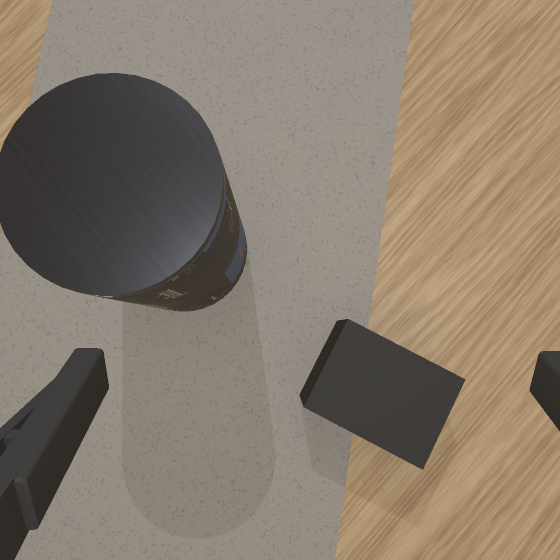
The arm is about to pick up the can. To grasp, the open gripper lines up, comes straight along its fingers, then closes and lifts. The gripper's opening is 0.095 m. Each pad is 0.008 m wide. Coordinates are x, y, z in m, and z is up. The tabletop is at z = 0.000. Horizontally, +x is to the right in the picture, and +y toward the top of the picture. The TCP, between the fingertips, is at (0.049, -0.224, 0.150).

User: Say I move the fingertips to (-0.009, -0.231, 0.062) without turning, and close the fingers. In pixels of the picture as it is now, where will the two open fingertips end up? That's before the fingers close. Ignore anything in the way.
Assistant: (35, 369) and (275, 371)

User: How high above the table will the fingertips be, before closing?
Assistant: 0.062 m

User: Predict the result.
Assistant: The fingers miss it, and close on air.

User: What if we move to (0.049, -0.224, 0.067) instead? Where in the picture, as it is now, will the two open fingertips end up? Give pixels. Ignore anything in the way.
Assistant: (179, 352) and (423, 354)
